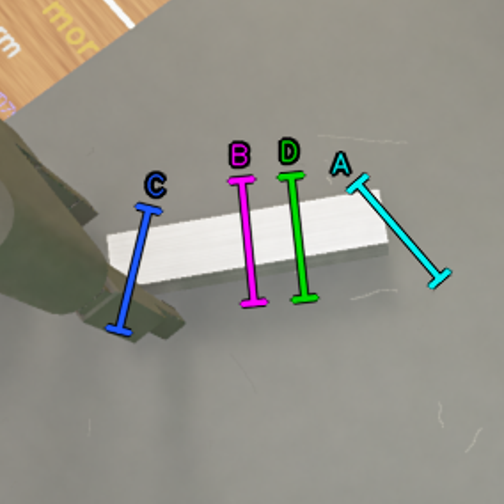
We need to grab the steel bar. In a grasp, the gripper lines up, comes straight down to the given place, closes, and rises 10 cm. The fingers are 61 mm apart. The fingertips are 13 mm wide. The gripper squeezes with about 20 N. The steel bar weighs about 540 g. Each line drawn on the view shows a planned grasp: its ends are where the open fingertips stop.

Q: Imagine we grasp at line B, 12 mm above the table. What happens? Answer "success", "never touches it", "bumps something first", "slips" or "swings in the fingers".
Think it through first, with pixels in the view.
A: Open fingertips: [241, 180] and [254, 302]
Way in: clear.
The fingers overlap it by 9 mm from their tips.
Width at the pads: 25 mm
Once gripped, the pads press on it head-on.
Weight: about 540 g
Center of mass: [252, 245], 2 mm horizontally from the middle of where it's gripped
The pads can hold that.
Answer: success
